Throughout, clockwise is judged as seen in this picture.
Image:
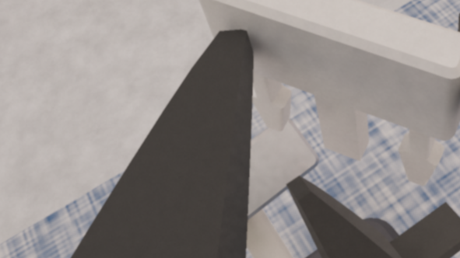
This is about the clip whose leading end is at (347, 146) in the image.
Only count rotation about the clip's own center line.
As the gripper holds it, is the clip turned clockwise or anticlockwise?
clockwise
